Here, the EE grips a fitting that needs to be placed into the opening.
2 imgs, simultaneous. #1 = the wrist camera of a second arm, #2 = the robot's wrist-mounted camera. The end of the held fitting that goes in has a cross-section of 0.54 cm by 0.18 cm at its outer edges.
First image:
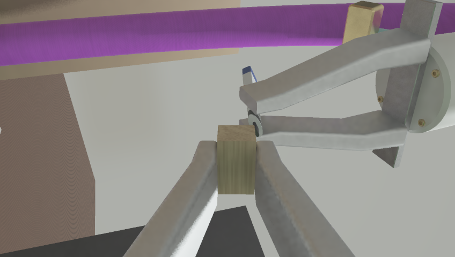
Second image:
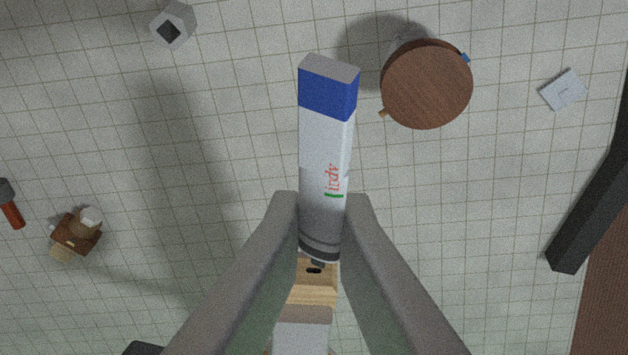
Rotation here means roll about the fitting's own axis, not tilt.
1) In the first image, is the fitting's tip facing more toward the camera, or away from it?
Toward
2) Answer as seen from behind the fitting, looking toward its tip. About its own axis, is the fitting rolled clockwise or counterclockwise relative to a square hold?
Clockwise
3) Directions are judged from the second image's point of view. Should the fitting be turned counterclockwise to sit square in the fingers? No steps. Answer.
Yes
